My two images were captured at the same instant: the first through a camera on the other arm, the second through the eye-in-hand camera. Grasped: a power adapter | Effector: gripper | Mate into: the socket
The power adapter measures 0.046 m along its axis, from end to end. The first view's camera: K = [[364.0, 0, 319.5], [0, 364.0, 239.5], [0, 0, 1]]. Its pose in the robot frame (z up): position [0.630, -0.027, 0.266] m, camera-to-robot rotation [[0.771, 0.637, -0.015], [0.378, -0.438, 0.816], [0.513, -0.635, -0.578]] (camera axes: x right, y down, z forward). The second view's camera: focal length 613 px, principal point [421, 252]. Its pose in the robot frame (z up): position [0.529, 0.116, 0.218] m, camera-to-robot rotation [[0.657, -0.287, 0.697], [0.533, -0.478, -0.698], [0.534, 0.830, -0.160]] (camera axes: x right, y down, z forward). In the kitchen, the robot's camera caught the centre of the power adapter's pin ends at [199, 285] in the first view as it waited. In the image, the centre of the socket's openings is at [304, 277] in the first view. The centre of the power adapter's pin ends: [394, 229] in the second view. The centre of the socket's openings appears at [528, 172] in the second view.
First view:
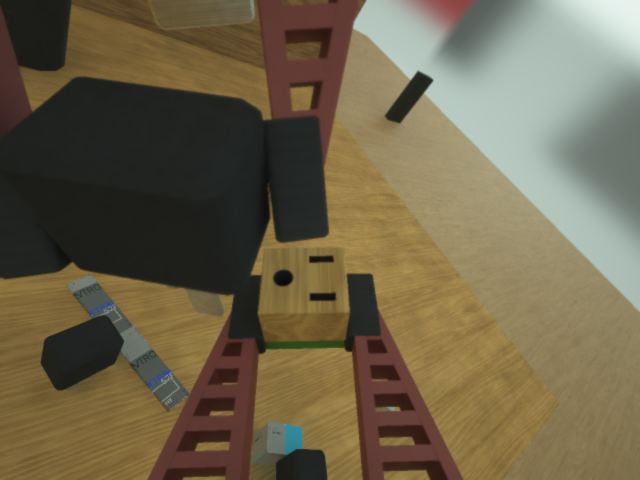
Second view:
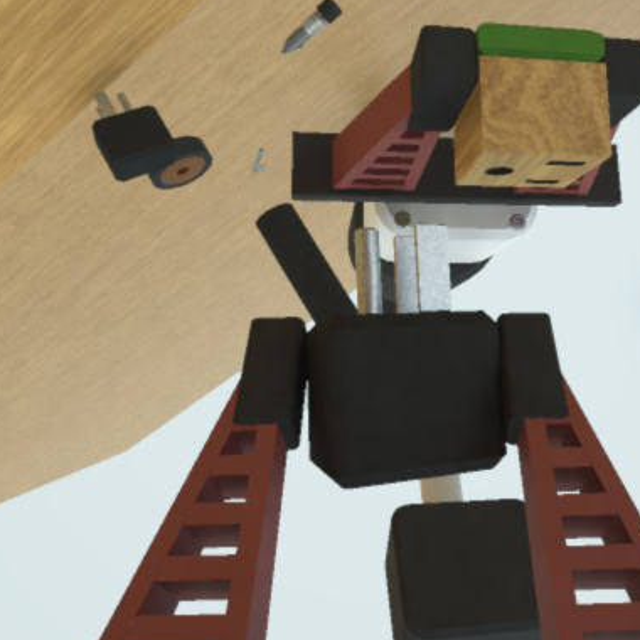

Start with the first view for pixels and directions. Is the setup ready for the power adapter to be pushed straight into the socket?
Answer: No. Turn the power adapter 11.1° anticlockwise, as seen from its tail end. Shift the power adapter 27 mm to the right and 1 mm away from the viewer. Then slide it straight in.
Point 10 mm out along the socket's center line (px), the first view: [303, 256]
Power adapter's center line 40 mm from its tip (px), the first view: [146, 153]
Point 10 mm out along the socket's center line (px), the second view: [530, 222]
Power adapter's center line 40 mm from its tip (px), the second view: [404, 435]
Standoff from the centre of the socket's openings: 10 mm
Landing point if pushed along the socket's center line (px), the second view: [394, 180]
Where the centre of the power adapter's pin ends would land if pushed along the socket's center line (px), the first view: [208, 306]
